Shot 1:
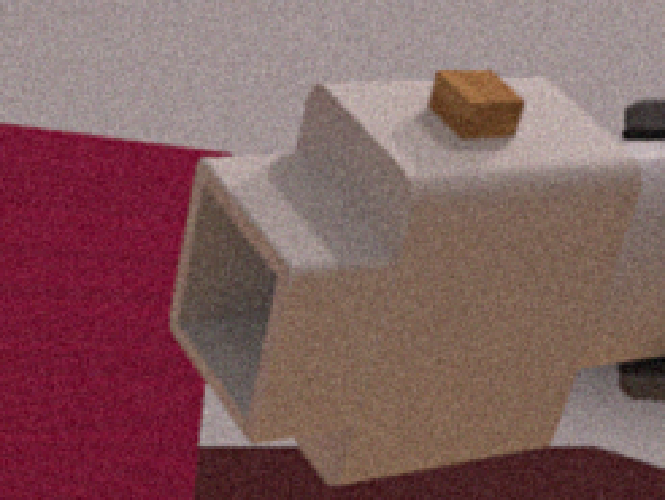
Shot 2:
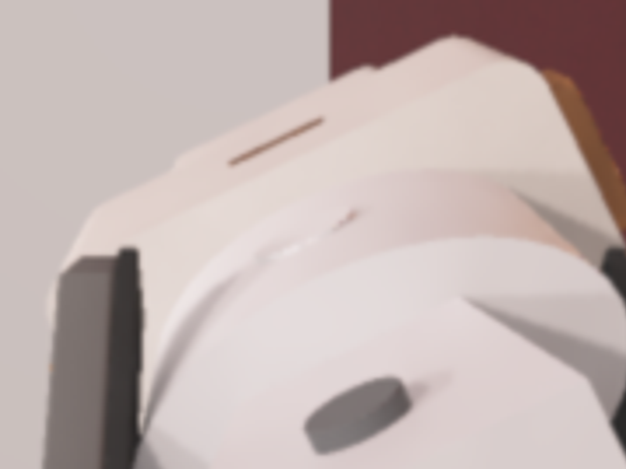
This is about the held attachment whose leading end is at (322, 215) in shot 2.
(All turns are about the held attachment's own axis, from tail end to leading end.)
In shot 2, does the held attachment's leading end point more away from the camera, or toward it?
Away
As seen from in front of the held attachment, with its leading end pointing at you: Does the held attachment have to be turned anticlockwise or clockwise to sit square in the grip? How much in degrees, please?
Anticlockwise, 26°
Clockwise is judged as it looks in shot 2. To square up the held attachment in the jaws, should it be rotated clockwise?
Yes
